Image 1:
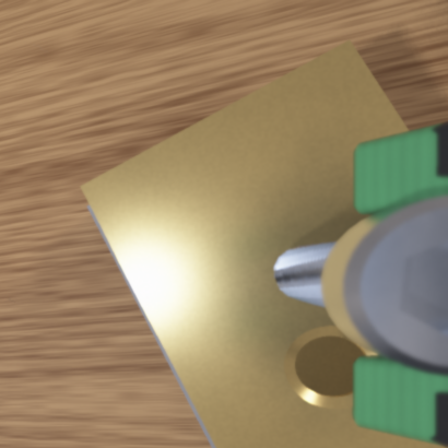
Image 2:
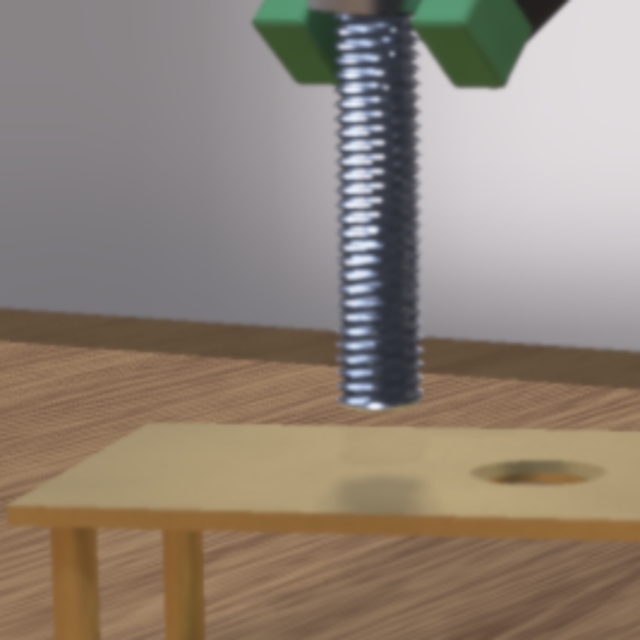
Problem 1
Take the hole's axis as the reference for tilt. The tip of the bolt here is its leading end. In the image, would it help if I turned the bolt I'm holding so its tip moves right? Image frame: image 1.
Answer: No

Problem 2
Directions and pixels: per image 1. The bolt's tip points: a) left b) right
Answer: b

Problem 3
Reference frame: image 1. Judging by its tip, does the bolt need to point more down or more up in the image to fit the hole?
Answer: down

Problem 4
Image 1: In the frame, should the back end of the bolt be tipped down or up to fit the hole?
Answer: up

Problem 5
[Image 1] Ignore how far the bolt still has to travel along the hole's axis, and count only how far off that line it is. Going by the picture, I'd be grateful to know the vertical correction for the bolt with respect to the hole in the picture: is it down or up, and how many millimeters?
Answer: Down, 17.6 mm

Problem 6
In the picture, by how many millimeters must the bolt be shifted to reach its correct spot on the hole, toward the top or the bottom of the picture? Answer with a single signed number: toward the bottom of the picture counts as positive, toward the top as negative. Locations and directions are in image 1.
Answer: +17.6 mm

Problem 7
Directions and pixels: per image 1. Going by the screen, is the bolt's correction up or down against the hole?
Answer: The correction is down on the screen.

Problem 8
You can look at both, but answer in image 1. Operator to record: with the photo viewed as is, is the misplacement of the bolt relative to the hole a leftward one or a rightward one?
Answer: Leftward
